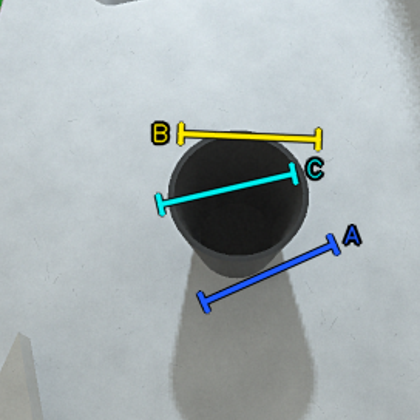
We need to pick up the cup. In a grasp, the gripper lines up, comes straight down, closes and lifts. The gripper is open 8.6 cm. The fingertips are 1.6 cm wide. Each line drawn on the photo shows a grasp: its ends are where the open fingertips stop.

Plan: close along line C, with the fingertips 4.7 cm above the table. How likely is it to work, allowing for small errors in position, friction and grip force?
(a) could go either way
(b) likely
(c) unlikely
b
